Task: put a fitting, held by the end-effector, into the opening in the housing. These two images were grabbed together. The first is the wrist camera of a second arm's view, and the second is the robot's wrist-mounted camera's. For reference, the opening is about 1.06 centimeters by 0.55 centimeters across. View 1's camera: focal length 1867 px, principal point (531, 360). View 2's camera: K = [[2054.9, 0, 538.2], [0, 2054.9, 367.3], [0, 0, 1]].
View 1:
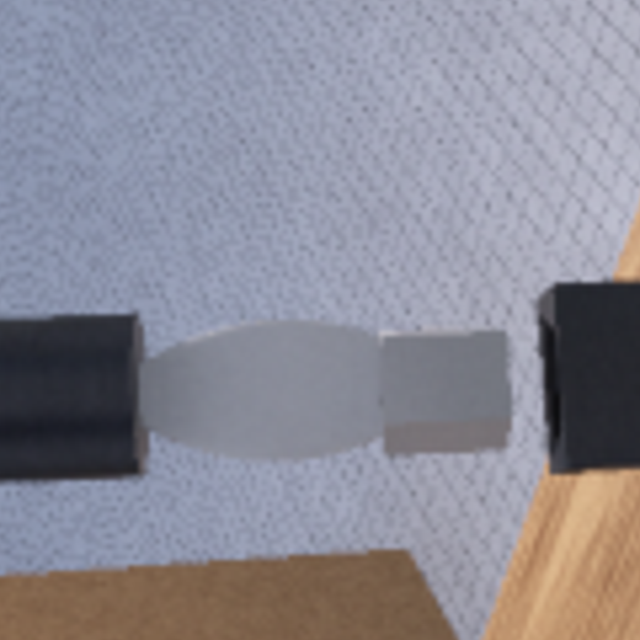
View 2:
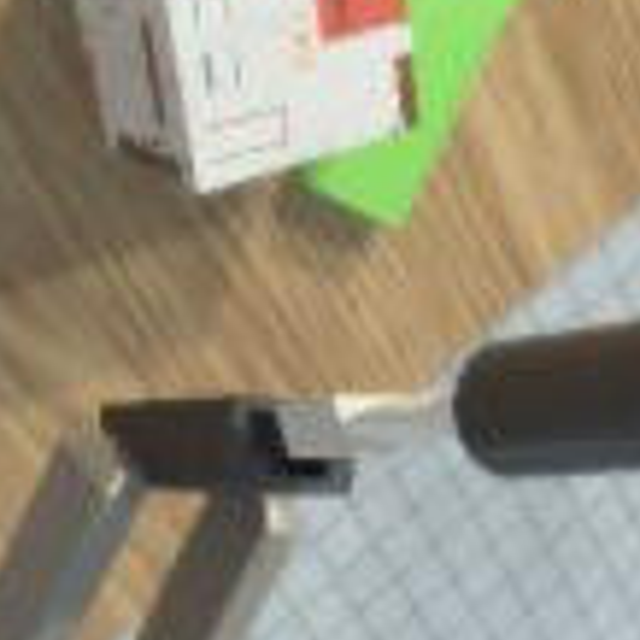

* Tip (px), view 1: (507, 381)
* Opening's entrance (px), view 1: (550, 381)
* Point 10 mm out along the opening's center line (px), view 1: (422, 390)
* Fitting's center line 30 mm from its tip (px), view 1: (115, 396)
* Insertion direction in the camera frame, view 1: [0.99, -0.06, 0.15]
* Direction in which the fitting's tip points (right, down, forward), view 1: [0.99, -0.04, 0.10]
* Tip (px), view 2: (317, 430)
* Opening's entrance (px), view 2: (295, 446)
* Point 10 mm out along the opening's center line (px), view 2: (353, 444)
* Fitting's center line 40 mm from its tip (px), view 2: (606, 399)
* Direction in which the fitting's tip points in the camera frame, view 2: [-0.66, 0.09, 0.74]
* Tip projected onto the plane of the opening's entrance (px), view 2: (299, 431)
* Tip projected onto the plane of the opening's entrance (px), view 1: (547, 378)
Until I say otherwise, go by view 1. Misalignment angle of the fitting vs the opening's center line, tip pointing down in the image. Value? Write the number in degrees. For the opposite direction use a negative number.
1.6
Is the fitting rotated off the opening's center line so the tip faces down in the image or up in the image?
Down
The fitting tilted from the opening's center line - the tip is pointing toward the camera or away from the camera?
Toward
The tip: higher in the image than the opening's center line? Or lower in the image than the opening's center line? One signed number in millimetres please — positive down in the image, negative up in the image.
0
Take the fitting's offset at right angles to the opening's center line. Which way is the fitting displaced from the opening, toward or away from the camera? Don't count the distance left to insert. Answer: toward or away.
away
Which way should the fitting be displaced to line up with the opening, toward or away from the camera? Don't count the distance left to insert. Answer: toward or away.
toward
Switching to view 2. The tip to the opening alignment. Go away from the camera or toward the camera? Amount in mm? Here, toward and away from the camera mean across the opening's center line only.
Toward, 1 mm
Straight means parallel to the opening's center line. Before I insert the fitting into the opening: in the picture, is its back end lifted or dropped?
Lifted
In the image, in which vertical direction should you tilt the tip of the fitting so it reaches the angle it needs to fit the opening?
Up
